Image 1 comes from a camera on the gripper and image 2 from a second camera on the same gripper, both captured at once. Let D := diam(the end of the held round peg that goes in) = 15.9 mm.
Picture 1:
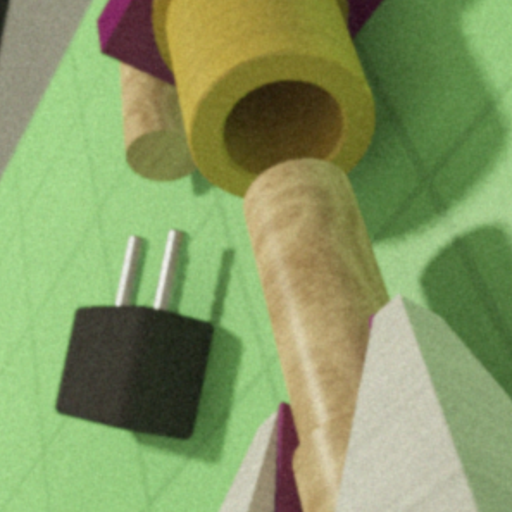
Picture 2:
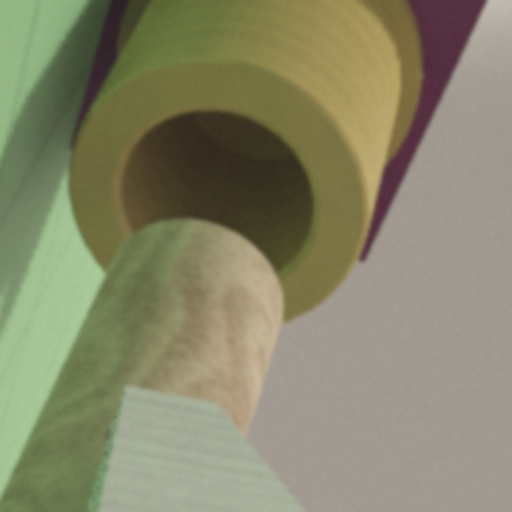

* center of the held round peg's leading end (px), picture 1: (298, 201)
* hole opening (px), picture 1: (284, 134)
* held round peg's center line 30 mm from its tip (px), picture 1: (347, 369)
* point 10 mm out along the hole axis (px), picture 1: (297, 179)
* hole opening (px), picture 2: (214, 205)
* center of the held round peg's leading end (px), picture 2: (193, 299)
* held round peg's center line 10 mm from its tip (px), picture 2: (168, 365)
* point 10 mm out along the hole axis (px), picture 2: (193, 261)
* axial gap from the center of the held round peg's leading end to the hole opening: 15.3 mm
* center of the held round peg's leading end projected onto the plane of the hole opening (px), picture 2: (227, 211)
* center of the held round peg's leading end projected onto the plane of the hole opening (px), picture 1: (278, 130)

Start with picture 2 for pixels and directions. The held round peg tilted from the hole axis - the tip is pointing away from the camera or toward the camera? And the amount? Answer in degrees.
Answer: 0°

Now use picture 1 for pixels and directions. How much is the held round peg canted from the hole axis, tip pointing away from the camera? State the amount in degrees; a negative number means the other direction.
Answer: 0
